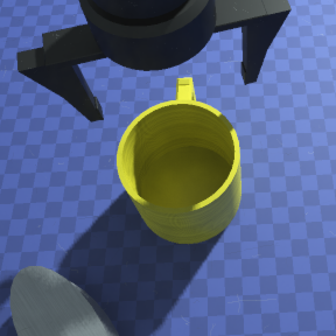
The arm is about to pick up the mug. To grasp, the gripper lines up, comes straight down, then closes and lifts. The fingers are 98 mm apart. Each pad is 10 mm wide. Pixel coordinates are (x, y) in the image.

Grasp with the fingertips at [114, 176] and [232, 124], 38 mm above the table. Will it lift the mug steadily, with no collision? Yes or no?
Yes
